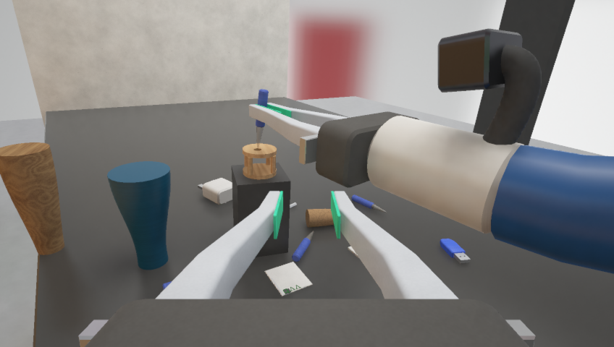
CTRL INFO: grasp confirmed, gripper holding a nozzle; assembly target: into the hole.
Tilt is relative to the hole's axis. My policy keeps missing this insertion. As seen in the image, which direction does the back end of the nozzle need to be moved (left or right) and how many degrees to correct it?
Left, 6 degrees
